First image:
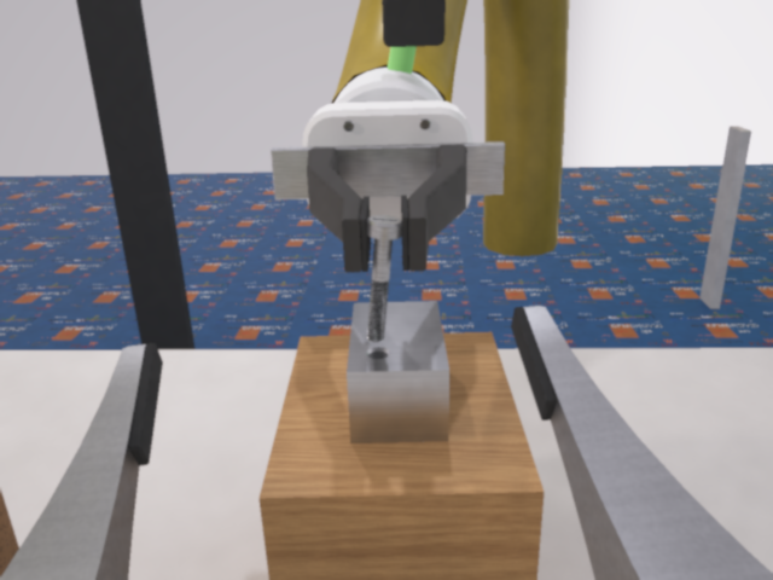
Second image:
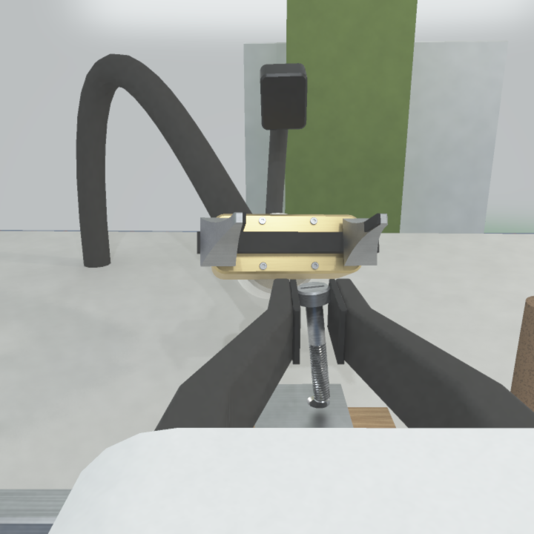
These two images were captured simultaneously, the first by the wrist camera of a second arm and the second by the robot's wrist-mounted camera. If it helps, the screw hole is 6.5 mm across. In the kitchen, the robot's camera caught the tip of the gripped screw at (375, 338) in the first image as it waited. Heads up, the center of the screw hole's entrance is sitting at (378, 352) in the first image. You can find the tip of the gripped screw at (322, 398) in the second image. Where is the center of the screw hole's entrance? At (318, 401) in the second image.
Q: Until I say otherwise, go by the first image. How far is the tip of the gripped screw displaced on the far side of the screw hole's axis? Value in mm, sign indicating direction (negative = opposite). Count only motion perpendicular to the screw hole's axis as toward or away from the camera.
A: +3

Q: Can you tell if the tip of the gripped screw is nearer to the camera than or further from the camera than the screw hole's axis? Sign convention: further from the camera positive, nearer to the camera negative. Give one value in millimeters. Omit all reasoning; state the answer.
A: +3

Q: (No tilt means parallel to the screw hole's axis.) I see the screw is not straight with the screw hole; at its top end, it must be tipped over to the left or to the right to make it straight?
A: It must be tipped to the left.

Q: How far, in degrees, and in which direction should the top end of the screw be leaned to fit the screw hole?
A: 6° to the left
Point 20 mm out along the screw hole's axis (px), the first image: (376, 298)
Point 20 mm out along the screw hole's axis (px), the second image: (319, 351)
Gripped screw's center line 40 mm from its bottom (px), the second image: (312, 292)
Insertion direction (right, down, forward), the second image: [0.00, 0.96, 0.29]
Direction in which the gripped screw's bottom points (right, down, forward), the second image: [0.11, 0.95, 0.29]
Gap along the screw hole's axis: 4 mm
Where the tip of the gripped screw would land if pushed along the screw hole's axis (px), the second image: (321, 407)
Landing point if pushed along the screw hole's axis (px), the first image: (375, 348)
